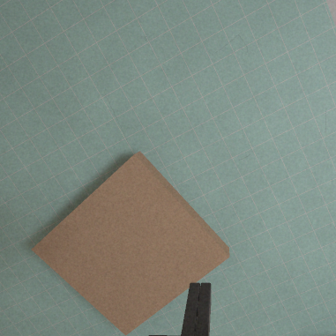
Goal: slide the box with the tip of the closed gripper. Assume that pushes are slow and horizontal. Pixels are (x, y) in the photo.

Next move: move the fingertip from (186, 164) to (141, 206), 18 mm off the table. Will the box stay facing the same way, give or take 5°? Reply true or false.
false
